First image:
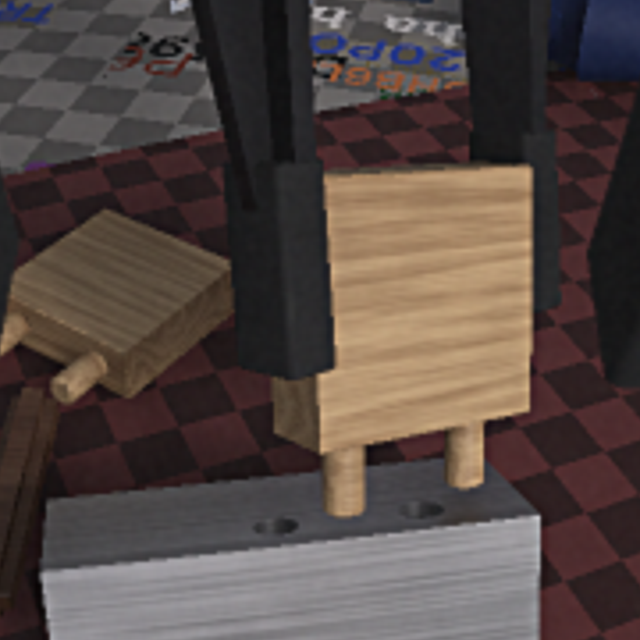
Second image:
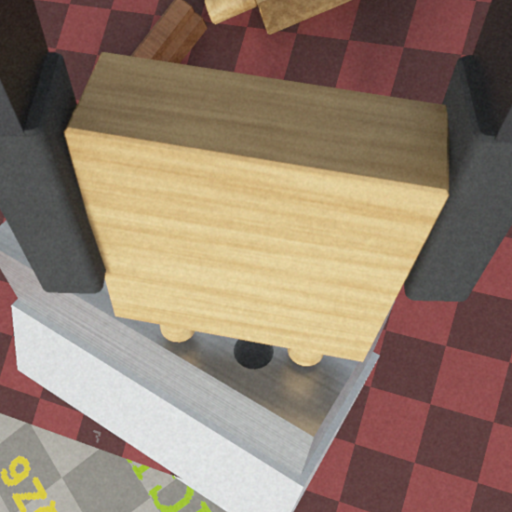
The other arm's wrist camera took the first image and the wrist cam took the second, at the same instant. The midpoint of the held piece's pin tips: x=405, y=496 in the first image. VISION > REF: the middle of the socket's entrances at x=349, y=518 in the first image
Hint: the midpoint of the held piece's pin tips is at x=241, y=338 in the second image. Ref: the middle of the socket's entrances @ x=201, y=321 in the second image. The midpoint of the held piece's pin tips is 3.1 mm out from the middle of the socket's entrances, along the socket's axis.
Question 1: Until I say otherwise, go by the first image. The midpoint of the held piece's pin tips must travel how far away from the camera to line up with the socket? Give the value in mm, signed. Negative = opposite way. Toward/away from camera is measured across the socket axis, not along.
-1.9

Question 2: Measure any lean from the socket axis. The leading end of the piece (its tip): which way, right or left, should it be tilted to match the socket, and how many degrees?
Right, 2°

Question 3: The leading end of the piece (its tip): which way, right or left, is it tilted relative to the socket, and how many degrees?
Left, 2°

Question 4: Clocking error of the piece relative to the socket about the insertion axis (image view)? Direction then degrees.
CCW 22 deg

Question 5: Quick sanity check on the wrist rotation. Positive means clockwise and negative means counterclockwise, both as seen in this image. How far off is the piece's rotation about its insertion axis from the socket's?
-22°

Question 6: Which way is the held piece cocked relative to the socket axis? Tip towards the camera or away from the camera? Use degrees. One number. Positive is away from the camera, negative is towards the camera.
-1

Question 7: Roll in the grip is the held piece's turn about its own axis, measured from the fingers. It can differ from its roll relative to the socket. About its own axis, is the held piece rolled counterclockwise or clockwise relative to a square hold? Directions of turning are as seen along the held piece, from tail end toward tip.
Clockwise
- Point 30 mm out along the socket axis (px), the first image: x=341, y=361
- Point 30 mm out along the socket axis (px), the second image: x=192, y=238
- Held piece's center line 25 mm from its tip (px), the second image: x=247, y=273
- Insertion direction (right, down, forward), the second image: [0.00, 0.50, 0.86]
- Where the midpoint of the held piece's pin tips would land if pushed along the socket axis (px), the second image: x=241, y=345
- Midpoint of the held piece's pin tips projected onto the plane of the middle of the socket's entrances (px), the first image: x=406, y=512
